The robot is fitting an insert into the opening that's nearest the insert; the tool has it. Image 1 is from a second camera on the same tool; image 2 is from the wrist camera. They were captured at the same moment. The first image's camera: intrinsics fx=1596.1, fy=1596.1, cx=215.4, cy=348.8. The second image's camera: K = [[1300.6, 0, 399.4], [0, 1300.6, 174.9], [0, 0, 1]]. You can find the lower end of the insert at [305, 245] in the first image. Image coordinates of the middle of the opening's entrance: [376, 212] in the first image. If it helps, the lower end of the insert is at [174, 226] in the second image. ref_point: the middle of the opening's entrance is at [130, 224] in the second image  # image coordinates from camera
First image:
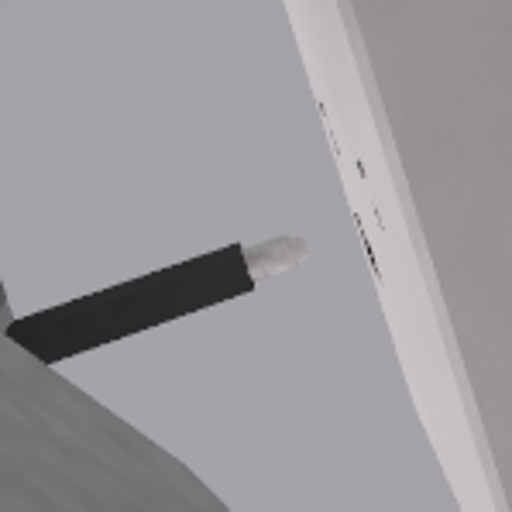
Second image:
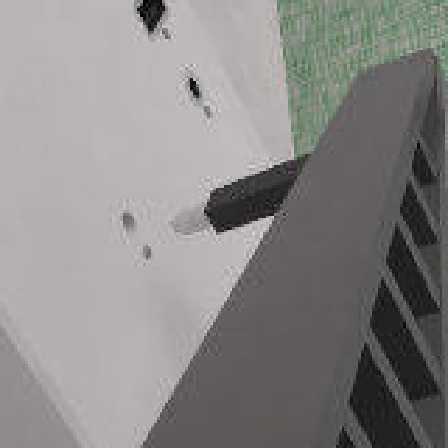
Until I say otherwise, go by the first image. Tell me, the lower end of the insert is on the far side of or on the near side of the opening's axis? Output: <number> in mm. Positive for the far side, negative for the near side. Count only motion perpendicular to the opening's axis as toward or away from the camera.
-4.8

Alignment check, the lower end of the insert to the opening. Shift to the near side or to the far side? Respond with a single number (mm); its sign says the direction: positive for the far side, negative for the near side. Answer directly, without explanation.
4.8

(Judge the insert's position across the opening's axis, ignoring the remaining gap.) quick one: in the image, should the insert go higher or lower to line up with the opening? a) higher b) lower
a

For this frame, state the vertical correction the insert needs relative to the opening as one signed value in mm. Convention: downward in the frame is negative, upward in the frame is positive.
+0.8 mm
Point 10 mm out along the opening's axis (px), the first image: [284, 243]
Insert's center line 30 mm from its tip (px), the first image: [26, 343]
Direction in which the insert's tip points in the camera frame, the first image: [0.94, -0.33, -0.07]
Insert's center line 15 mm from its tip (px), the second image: [273, 190]
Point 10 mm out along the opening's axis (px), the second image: [193, 202]
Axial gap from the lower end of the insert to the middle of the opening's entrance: 8.0 mm
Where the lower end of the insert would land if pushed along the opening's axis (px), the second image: [122, 244]
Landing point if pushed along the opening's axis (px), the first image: [381, 219]
